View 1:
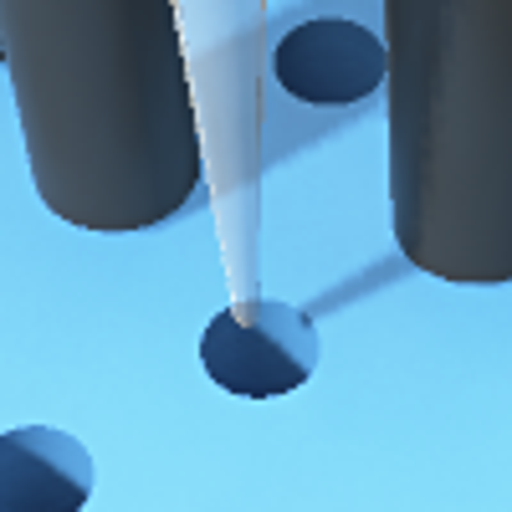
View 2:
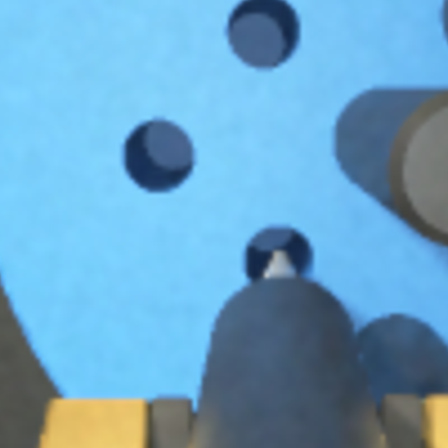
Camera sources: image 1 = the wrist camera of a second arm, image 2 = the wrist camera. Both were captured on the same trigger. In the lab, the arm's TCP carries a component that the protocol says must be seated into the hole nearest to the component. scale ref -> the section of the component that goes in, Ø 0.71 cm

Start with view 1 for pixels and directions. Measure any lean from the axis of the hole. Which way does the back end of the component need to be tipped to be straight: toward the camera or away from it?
The back end needs to be tipped away from the camera.

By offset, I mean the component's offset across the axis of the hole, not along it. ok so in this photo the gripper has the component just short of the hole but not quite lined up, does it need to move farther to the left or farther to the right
farther to the right
